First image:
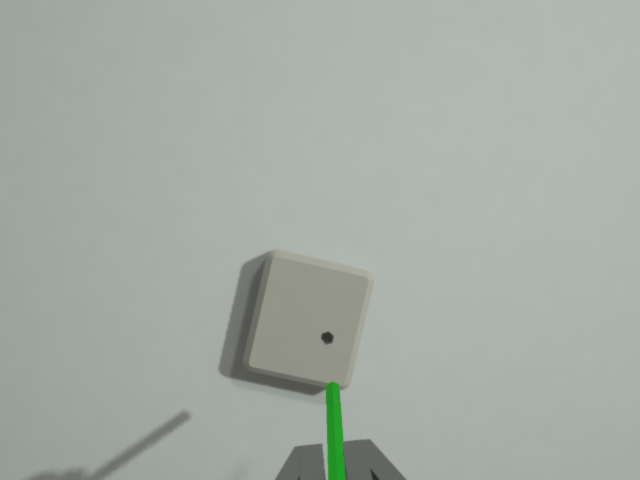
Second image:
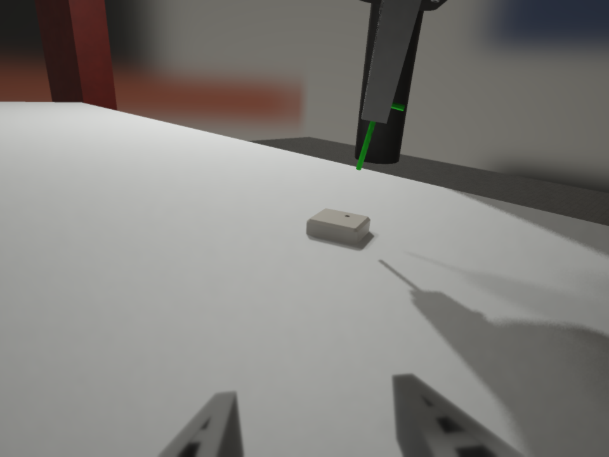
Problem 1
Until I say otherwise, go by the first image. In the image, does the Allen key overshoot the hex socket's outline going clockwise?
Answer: No.
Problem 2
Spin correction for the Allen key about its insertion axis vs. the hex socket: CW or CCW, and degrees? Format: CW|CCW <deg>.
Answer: CW 18
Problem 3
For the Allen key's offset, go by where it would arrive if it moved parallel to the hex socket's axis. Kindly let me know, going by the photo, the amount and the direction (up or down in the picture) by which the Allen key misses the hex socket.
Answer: Down, 4.0 mm
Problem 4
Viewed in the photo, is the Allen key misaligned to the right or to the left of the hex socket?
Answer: Left
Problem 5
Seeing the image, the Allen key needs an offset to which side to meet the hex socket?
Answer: The right
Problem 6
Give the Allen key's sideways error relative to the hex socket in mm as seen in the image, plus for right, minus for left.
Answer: -0.8 mm
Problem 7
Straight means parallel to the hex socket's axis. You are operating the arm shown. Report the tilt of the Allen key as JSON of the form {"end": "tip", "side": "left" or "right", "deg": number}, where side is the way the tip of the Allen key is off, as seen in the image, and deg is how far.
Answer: {"end": "tip", "side": "right", "deg": 3}
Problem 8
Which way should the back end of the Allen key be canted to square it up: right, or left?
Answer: It should be canted right.
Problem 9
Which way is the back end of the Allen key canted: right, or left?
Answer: It's canted left.
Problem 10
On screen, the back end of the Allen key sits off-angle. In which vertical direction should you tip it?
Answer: Up
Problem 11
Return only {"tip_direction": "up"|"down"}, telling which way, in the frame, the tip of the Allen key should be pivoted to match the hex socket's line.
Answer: {"tip_direction": "down"}
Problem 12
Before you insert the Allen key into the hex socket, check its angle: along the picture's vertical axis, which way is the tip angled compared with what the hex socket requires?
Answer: Up
